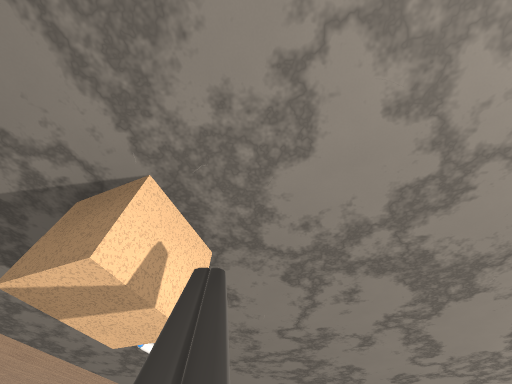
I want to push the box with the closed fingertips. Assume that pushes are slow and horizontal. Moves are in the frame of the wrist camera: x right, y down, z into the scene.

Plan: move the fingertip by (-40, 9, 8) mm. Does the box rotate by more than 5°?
Yes
